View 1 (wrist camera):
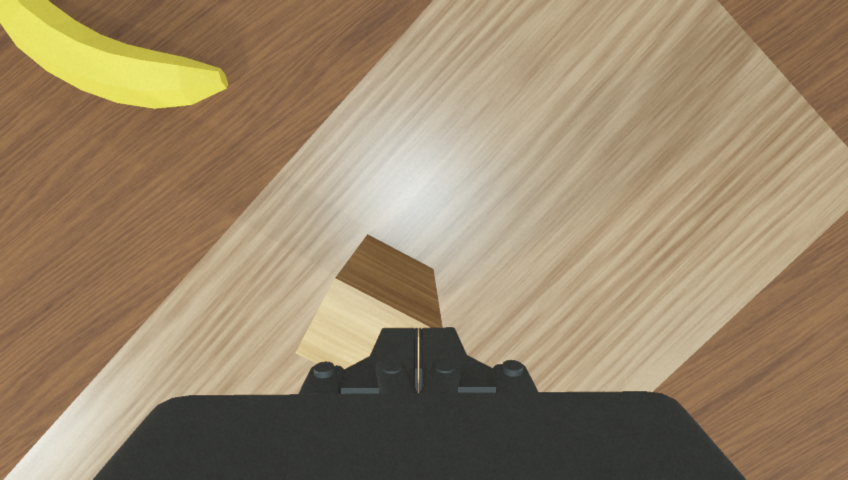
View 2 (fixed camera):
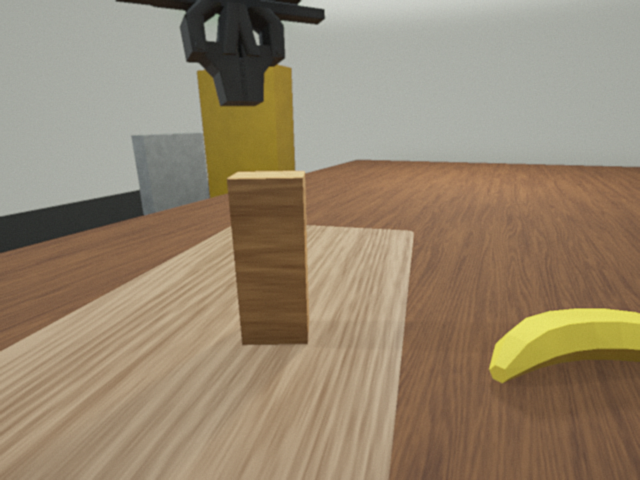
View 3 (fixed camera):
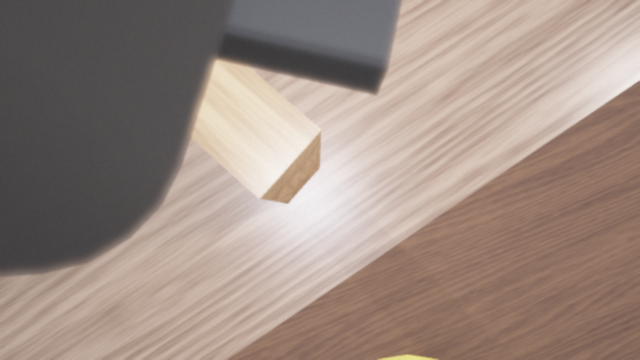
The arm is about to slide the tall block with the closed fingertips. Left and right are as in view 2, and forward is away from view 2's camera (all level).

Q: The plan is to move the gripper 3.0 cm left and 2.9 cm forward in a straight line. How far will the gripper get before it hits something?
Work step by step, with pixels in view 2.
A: Path of the gripper's tip: (241, 103) to (202, 107)
Height above the table: 15.4 cm to 15.4 cm
Nothing is in the way.
Answer: All the way
